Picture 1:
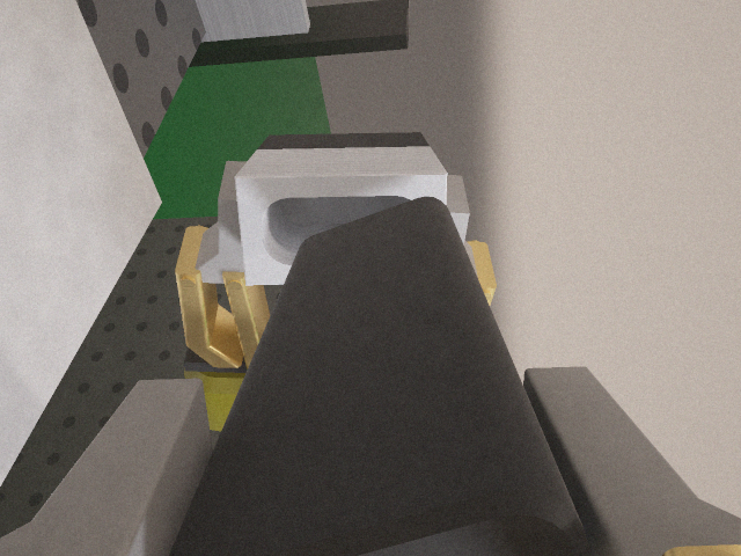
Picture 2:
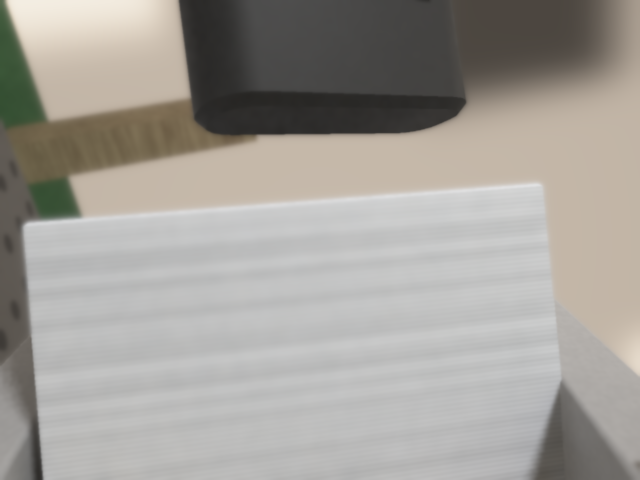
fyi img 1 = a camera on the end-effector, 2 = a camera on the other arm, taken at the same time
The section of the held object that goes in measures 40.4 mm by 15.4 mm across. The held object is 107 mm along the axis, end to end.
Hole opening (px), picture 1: [343, 231]
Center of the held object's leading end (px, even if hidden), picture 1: [375, 243]
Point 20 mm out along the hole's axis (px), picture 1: [341, 257]
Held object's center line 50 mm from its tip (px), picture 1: [372, 329]
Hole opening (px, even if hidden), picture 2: [289, 212]
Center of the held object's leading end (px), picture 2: [341, 122]
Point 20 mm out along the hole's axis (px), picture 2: [276, 67]
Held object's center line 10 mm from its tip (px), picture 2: [331, 52]
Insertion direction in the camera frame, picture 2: [0.09, 1.00, -0.01]
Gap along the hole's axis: 1.21 cm
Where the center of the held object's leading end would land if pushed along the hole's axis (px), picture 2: [348, 207]
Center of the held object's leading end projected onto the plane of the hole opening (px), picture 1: [373, 228]

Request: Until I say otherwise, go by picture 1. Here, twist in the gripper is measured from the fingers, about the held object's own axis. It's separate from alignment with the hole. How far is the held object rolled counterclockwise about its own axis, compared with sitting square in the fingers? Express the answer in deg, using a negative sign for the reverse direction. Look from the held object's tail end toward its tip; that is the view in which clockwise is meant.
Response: 19

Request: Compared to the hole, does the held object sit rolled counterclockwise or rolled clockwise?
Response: Counterclockwise

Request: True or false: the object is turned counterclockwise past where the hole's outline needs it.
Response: True

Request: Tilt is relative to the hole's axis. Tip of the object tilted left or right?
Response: Right

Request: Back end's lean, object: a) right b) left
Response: b

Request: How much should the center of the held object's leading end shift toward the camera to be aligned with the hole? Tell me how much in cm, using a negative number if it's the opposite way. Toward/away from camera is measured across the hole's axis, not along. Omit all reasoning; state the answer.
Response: -0.06

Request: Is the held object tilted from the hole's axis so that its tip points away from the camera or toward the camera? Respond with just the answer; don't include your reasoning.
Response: Away
